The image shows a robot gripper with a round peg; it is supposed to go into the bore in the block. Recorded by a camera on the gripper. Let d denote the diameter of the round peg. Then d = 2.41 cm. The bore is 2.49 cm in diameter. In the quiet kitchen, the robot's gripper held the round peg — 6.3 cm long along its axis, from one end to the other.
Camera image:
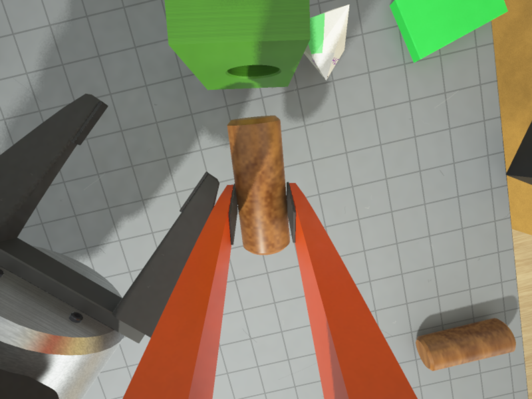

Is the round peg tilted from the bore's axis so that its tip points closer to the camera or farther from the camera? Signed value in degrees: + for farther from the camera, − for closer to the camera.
-8
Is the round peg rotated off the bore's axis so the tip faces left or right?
Left
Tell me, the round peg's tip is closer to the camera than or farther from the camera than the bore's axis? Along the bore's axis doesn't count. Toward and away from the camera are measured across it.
Closer
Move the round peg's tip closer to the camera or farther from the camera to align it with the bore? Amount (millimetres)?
Farther, 13 mm
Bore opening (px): (253, 72)
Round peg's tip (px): (253, 117)
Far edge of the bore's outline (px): (253, 78)
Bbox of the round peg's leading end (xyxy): [230, 115, 275, 120]
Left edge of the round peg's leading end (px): (230, 120)
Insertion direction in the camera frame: [-0.04, -0.99, -0.16]
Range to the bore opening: 15.9 cm
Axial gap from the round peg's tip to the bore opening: 22 mm
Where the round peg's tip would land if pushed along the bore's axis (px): (250, 65)
